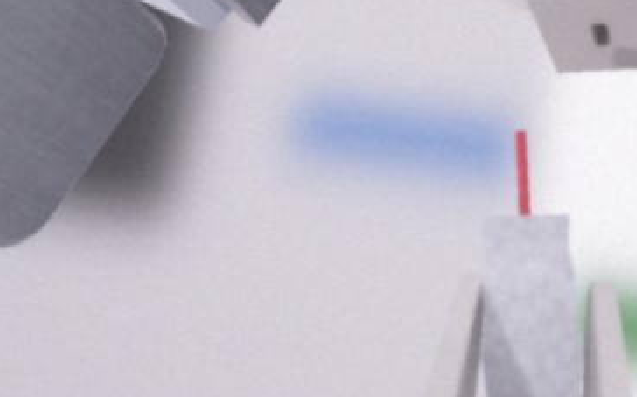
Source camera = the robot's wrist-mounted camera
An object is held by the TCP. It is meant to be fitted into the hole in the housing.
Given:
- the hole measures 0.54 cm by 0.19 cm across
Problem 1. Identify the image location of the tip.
(521, 138)
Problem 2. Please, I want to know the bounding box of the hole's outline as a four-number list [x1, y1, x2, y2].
[591, 24, 611, 47]
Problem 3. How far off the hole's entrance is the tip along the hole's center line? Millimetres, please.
12 mm
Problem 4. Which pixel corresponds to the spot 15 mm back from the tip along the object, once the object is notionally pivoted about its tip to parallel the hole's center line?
(508, 280)
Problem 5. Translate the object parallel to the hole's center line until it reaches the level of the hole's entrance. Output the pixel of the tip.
(529, 46)
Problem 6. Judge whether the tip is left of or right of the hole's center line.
Left
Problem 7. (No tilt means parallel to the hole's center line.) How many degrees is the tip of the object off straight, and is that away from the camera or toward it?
2°, away from the camera
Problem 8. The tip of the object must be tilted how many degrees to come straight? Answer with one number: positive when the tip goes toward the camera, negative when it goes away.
+2°
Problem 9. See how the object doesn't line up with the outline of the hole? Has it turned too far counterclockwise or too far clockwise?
clockwise
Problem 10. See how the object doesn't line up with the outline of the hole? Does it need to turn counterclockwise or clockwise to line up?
counterclockwise
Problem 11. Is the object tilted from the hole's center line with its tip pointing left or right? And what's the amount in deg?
7 deg left
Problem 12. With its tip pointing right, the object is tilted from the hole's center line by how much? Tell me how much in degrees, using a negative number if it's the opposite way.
-7
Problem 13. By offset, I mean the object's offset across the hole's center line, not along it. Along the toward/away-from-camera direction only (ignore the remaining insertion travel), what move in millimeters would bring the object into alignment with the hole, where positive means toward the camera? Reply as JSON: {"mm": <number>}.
{"mm": 3}
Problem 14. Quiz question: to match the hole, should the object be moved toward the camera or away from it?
Toward it
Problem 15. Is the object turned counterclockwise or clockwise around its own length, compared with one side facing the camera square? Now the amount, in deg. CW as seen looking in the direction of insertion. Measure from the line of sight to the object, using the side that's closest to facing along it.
1 deg clockwise
